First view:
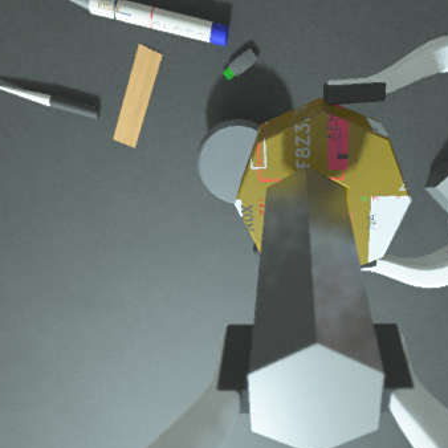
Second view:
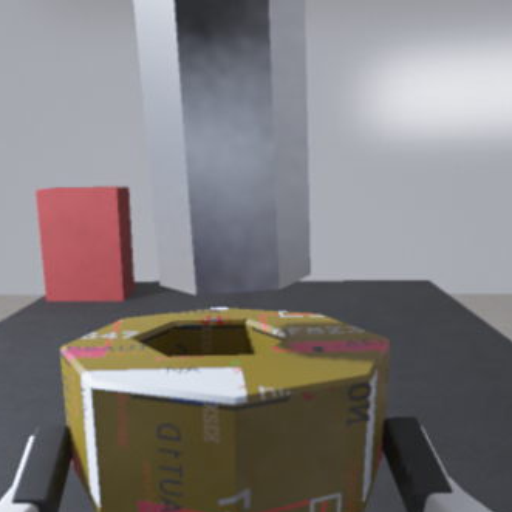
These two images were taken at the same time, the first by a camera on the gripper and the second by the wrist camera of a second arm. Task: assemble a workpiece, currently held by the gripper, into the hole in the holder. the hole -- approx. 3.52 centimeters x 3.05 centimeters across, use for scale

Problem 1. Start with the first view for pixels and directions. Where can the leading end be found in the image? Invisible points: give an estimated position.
(305, 208)
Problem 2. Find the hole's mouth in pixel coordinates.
(310, 209)
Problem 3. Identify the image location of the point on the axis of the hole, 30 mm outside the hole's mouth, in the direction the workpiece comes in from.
(313, 240)
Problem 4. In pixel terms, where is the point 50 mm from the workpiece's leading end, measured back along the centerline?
(308, 274)
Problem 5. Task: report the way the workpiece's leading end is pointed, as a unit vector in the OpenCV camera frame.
[-0.02, -0.53, 0.85]
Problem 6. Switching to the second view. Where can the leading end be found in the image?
(235, 279)
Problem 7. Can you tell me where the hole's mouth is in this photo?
(211, 335)
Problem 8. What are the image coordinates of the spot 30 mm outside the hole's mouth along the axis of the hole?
(209, 200)
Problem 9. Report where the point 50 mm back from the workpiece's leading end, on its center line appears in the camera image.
(221, 35)
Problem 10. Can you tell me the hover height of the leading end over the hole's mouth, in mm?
12.4 mm
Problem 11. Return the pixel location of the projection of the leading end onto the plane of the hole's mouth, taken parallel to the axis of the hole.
(235, 332)
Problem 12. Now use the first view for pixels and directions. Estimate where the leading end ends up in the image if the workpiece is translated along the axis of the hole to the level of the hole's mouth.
(304, 197)
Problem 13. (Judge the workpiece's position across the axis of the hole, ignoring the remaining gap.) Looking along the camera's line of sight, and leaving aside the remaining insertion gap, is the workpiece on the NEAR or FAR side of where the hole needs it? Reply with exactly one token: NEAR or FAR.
NEAR
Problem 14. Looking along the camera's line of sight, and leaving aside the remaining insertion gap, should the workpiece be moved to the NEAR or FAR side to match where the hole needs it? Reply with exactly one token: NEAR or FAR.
FAR
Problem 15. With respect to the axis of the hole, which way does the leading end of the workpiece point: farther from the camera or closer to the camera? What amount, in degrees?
Closer, 3°
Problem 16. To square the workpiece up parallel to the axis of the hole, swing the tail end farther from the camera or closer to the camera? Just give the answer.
Closer
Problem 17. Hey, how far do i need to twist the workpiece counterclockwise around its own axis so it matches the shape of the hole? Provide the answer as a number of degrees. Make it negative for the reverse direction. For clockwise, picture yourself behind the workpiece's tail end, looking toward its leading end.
1
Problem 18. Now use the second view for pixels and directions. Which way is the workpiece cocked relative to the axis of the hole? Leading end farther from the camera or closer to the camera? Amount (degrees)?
0°
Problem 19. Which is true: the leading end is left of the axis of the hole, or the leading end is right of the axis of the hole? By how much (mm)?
Right, 5.5 mm
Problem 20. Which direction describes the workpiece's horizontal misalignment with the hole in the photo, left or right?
Right
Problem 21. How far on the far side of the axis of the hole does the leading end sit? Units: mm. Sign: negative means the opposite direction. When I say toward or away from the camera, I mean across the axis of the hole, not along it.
2.7
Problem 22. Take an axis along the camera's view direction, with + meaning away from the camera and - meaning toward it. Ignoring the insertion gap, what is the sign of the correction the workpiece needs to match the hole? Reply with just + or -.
-
